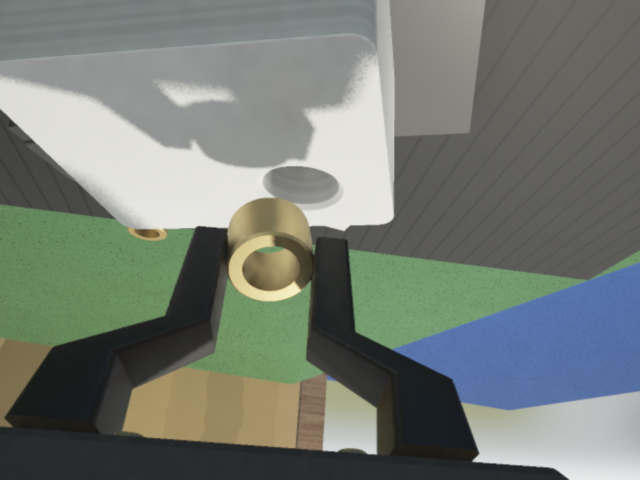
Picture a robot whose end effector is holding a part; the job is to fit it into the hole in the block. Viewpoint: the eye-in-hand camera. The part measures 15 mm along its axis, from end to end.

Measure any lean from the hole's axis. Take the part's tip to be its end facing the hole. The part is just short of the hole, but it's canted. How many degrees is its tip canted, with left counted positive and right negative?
+6°
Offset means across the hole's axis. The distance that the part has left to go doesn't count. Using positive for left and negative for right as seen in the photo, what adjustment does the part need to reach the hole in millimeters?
-6.9 mm
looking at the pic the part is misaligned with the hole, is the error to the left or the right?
to the left
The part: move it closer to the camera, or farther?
Farther
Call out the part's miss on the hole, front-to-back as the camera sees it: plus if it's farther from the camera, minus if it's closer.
-6.7 mm
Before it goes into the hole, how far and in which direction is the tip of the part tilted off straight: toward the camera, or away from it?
30° away from the camera
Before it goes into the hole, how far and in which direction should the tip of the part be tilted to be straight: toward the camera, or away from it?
30° toward the camera
